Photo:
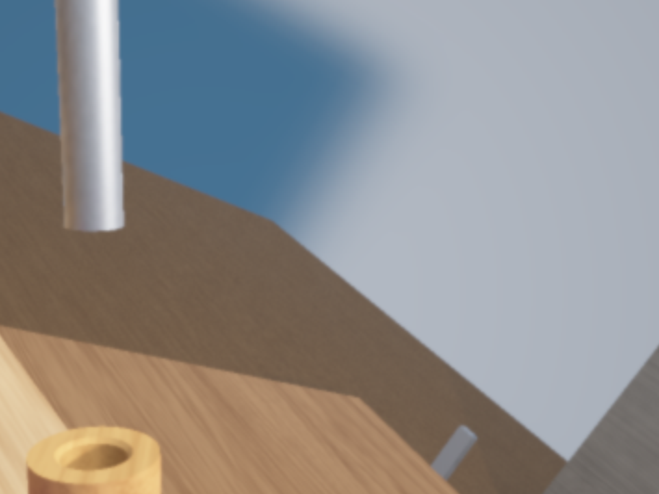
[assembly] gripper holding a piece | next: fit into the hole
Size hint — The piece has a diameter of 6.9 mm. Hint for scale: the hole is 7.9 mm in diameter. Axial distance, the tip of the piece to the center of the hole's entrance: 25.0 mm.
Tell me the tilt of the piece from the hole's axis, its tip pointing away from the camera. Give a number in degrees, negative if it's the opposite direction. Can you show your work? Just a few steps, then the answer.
If it were straight, the piece would be seen about 81° from end-on
It's seen about 81° from end-on
Its back end leans 81 - 81 = 0°
Answer: 0

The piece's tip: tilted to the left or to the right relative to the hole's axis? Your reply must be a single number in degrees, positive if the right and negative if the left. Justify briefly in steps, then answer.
Tip at (94, 226)
20 mm back along its center line: (88, 49)
If it were straight, that would be at (88, 49)
The difference has a component of 0.0 px to the left
At about 8.98 px/mm, that's 0.0 / 8.98 = 0.0 mm
Its back end leans asin(0.0 / 20) = 0° that way
Answer: 0

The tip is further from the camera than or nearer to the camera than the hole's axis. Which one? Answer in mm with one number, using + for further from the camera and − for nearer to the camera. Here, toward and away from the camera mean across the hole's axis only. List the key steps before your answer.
Tip at (94, 226), hole at (93, 452)
Gap along the axis ≈ 25.0 mm
Pushed straight in, it lands at (100, 423)
Its miss has a component of 29.1 px further from the camera
Scale that way ≈ 3.37 px/mm
Offset = 29.1 / 3.37 = 8.6 mm
Answer: 8.6

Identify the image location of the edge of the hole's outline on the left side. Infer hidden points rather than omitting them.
(59, 454)

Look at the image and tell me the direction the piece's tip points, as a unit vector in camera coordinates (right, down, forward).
[0.00, 0.97, 0.24]
